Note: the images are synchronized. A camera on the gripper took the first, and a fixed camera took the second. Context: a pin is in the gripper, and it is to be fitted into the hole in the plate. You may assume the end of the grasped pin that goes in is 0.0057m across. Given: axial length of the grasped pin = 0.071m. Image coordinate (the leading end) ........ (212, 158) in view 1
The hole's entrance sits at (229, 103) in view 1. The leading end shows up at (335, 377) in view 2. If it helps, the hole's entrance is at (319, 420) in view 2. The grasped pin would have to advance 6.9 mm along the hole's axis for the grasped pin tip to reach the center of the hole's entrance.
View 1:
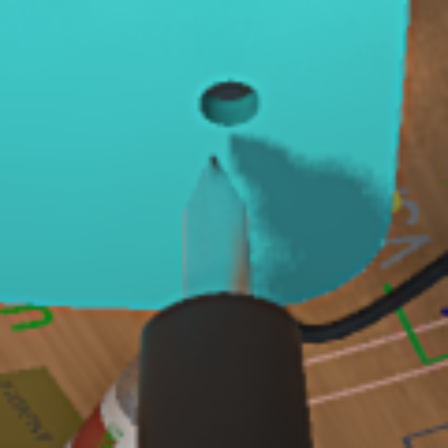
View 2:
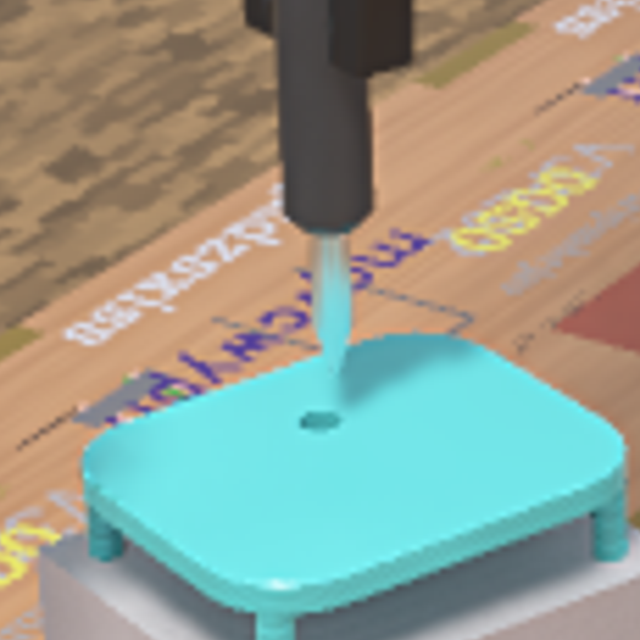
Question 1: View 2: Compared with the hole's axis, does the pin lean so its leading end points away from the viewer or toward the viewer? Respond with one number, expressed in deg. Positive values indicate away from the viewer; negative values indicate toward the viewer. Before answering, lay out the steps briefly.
If it were straight, the pin would be seen about 63° from end-on
It's seen about 65° from end-on
Its rear end leans 65 - 63 = 2° away from the viewer, so its leading end points toward the viewer
=> -2
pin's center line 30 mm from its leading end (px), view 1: (221, 382)
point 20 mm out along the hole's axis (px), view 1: (232, 229)
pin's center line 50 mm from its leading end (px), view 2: (321, 38)
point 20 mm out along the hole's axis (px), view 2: (313, 292)
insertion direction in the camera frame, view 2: [0.03, 0.86, 0.51]
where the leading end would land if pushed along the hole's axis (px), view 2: (337, 421)
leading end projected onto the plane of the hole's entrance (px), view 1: (212, 117)
